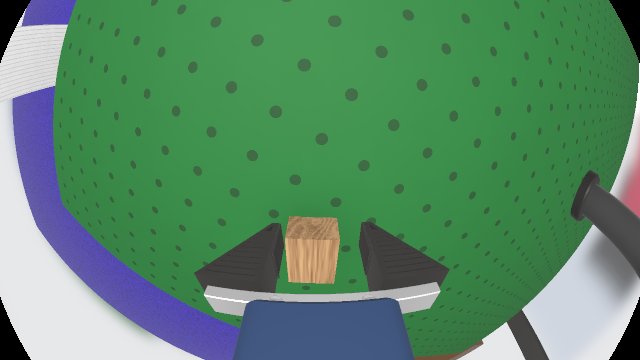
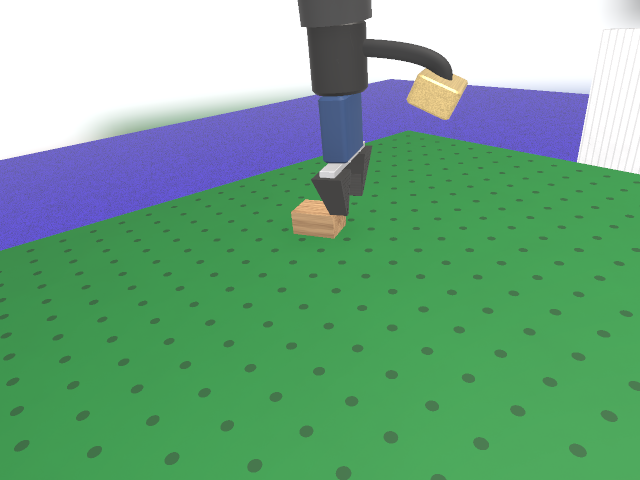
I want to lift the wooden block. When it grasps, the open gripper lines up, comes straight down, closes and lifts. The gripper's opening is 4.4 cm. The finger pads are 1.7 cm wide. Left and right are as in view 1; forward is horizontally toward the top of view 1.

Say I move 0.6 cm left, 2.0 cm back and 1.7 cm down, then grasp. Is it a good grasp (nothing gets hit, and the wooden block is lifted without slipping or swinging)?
Yes.
